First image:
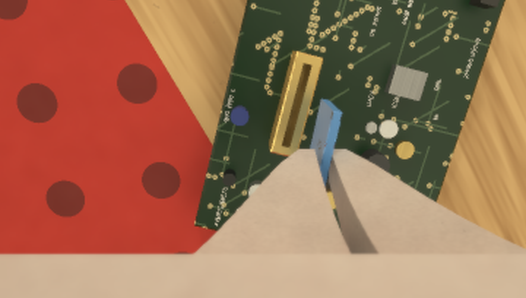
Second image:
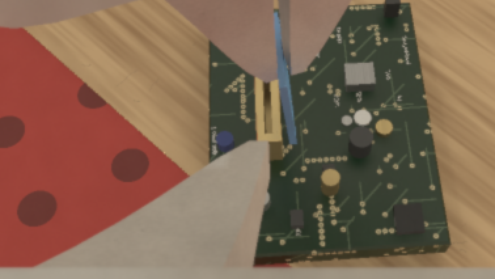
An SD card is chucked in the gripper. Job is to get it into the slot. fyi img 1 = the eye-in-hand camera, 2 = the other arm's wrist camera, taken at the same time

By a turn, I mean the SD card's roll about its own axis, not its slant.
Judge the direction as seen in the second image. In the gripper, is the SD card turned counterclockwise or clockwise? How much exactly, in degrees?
11.5° clockwise
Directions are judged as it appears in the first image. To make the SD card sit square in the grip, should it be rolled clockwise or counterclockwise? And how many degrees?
11.5° counterclockwise
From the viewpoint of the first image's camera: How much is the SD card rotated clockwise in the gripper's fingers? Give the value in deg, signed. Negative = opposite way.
+11.5
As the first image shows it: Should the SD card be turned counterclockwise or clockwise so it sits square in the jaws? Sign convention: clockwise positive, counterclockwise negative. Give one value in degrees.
-11.5
